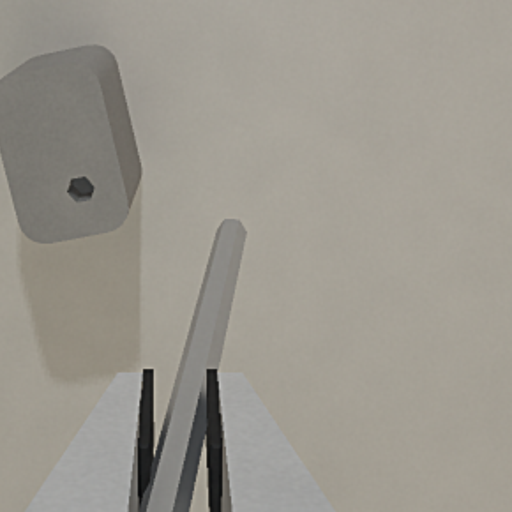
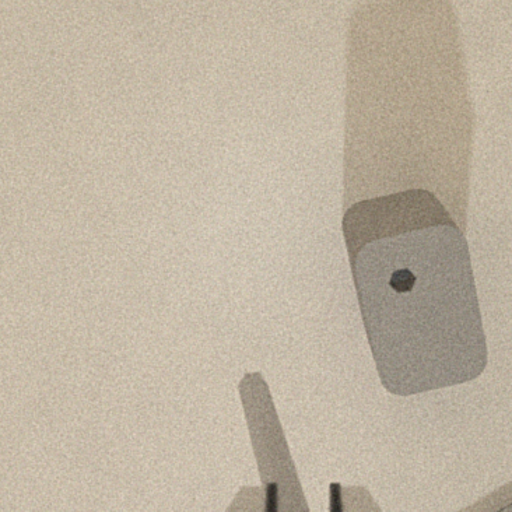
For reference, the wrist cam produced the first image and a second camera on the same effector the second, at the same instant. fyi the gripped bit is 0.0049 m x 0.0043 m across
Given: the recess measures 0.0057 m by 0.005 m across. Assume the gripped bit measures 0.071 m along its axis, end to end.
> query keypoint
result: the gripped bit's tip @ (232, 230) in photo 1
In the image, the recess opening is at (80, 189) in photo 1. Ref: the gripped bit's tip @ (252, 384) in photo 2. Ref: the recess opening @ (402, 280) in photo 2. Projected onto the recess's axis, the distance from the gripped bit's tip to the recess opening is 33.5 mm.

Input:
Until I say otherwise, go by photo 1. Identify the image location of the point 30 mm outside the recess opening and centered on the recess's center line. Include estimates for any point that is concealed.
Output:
(50, 242)
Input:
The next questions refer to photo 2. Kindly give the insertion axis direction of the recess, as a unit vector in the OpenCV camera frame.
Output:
[-0.06, -0.26, 0.96]
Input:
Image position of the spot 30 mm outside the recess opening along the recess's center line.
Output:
(432, 347)
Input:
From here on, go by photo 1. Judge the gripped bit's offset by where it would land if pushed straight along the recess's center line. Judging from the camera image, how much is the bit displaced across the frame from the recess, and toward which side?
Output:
27.9 mm toward the right
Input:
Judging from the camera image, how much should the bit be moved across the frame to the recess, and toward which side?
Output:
27.9 mm toward the left
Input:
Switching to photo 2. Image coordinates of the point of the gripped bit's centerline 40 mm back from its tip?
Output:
(287, 504)
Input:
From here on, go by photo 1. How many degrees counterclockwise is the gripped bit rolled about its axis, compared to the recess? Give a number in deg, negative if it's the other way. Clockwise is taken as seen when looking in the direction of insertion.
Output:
-13
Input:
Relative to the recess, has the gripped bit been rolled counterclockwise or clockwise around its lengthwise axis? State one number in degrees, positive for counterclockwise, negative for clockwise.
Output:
-13
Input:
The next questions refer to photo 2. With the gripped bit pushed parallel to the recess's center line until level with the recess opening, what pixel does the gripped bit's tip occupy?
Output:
(250, 303)
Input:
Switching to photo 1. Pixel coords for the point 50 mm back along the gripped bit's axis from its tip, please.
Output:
(183, 432)
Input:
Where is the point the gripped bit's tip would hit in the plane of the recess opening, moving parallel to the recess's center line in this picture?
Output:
(233, 172)
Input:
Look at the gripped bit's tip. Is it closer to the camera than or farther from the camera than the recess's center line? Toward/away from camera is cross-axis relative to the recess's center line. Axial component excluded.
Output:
closer
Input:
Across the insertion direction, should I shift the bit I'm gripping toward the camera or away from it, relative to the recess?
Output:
I should shift it away from the camera.
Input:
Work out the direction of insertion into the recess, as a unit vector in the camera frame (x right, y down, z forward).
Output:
[0.06, -0.16, 0.99]
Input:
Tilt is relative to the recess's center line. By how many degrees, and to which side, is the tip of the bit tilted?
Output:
3° to the right
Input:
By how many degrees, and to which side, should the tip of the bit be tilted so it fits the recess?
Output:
3° to the left
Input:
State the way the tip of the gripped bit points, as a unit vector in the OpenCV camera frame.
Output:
[0.16, -0.27, 0.95]
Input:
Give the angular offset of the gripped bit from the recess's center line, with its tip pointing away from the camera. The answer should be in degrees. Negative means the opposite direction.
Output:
-8
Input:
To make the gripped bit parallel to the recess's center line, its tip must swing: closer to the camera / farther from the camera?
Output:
farther
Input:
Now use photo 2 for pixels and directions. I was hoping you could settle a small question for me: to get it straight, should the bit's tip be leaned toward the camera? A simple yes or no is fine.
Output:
Yes
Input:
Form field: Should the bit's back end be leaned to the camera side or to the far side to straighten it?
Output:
The back end should be leaned 5° to the far side.
